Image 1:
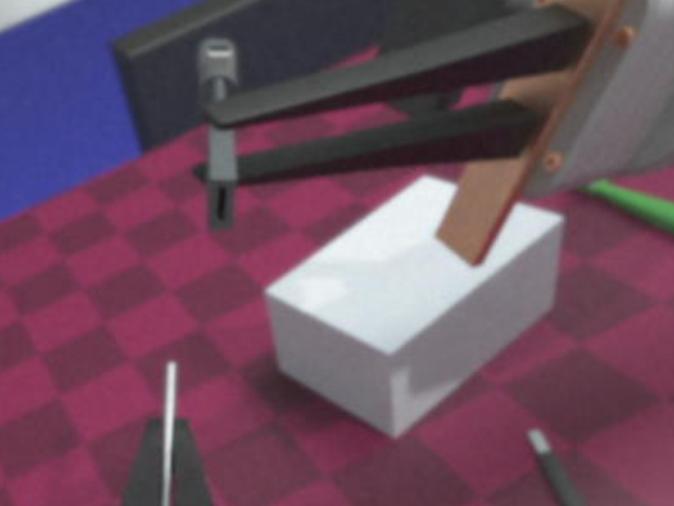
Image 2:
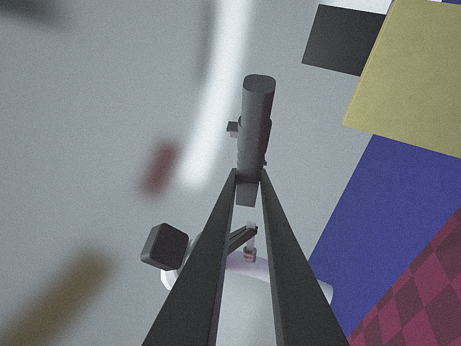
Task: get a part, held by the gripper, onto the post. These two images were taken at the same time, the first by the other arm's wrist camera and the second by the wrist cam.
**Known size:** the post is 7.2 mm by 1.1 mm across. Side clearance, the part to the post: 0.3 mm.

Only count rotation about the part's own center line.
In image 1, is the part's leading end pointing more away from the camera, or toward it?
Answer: toward
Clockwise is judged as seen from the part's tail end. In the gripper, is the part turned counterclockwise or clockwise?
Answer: clockwise
